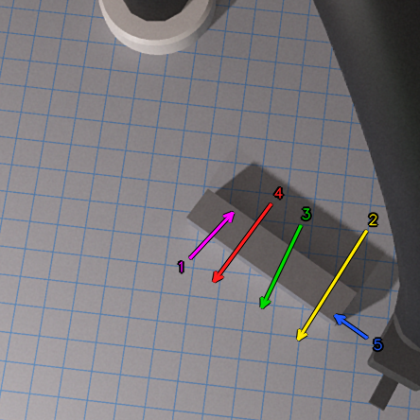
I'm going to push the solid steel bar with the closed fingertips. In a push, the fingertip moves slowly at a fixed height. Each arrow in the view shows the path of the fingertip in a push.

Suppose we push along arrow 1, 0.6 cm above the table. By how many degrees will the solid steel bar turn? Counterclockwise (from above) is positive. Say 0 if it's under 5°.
-25
